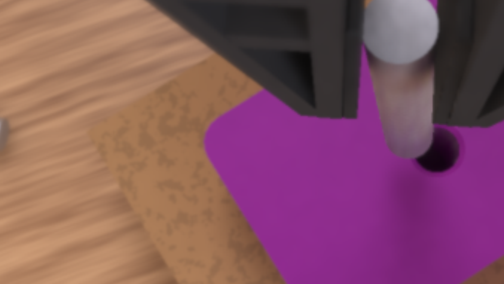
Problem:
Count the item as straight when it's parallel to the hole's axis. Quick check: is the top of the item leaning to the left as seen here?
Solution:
Yes.
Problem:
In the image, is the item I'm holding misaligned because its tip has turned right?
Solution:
Yes
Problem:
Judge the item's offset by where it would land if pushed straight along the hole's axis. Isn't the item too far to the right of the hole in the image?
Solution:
No
